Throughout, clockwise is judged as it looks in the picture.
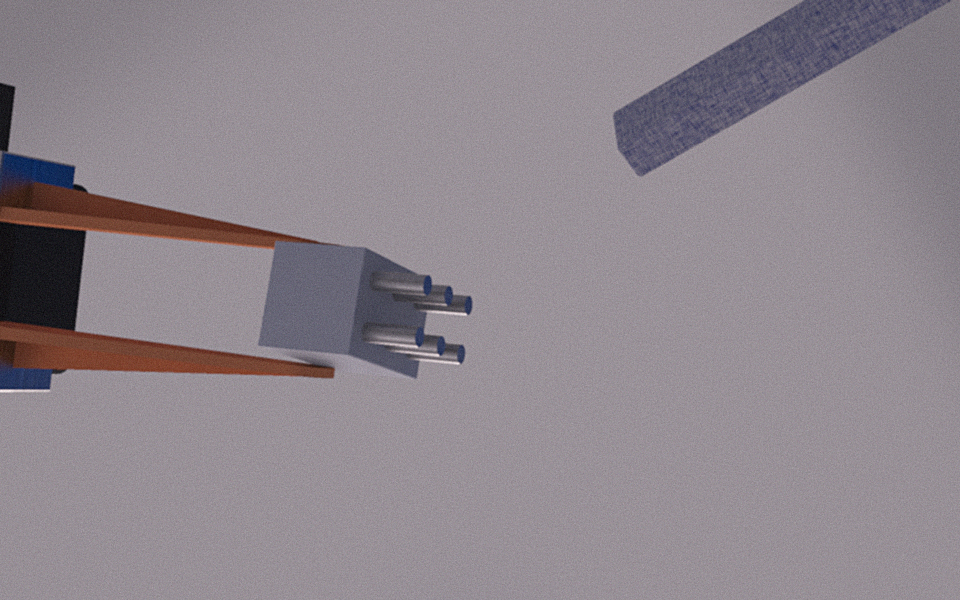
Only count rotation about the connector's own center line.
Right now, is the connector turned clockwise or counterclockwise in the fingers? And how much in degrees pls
Clockwise, 8°
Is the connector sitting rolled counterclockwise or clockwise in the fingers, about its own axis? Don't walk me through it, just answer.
Clockwise
